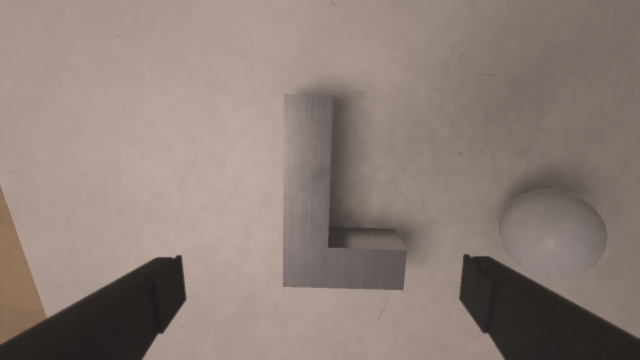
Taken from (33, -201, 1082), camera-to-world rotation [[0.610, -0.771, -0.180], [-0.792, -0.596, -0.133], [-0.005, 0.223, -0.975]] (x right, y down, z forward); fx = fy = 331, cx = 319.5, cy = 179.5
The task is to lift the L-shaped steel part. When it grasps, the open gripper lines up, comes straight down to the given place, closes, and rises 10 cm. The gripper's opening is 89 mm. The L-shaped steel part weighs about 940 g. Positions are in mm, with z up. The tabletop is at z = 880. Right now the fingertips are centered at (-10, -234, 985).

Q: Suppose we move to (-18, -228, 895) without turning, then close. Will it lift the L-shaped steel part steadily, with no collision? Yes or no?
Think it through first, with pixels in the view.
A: Open fingertips: (230, 202) and (381, 202)
Their height above the table: 15 mm
Way in: clear.
The fingers overlap it by 17 mm from their tips.
Width at the pads: 25 mm
Once gripped, the pads press on it head-on.
Weight: about 940 g
Center of mass: (324, 209), 10 mm horizontally from the middle of where it's gripped
The pads can hold that.
Answer: Yes

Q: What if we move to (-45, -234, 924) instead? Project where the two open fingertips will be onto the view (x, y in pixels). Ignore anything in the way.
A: (194, 265) and (365, 265)

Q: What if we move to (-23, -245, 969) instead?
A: (206, 295) and (440, 295)
